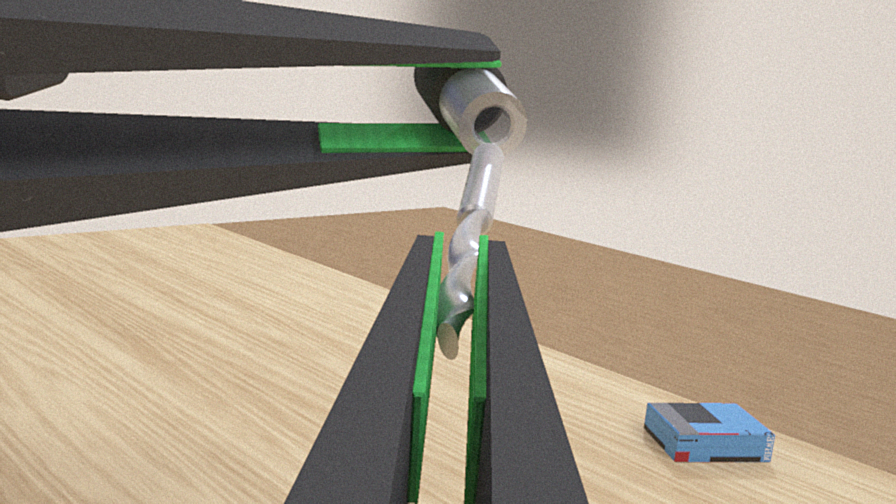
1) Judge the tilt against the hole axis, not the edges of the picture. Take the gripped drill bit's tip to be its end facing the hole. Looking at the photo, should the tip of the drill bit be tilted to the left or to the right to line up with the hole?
To the left.
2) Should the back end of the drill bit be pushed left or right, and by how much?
Right, 21°
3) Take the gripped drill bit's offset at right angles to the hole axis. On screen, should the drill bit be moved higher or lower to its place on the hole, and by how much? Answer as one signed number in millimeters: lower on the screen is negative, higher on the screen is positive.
+3 mm
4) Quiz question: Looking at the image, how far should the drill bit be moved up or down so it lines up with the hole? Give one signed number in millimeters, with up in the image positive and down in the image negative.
+3 mm
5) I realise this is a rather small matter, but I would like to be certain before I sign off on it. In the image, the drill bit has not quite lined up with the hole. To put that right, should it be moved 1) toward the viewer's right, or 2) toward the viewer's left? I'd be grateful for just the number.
1
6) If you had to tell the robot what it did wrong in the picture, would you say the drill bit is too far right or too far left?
I'd say it's too far left.
